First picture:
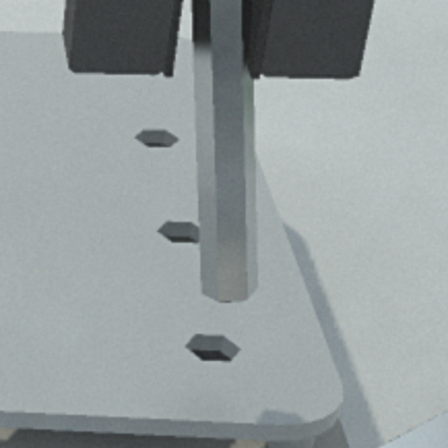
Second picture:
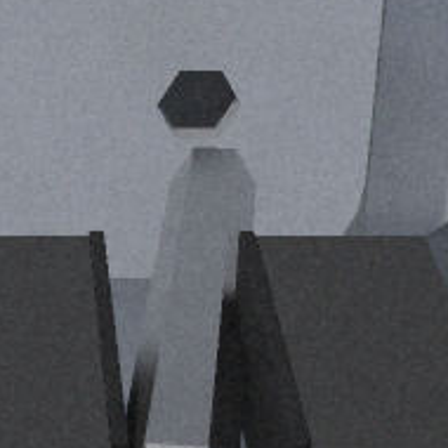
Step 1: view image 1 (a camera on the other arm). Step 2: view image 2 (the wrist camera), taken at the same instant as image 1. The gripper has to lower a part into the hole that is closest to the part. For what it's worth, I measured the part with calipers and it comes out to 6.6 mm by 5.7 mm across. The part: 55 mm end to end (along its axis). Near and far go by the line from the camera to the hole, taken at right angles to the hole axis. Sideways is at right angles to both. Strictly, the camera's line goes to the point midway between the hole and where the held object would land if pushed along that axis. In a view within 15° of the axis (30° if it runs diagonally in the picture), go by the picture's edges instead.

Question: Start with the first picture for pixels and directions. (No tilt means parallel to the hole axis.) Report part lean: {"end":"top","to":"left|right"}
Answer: {"end":"top","to":"left"}
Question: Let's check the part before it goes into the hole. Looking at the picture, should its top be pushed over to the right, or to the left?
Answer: Right
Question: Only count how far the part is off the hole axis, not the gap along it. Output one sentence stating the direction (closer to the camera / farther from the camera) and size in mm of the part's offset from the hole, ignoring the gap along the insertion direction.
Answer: The part is 2.3 mm closer to the camera.
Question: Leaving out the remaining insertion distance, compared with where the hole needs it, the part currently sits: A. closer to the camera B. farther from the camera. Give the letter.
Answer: A
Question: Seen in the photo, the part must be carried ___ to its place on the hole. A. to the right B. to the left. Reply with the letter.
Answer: B
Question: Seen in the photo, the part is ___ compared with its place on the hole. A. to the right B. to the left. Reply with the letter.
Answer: A
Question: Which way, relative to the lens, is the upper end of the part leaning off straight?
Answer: Away from the lens
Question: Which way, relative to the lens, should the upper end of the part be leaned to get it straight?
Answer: Toward the lens
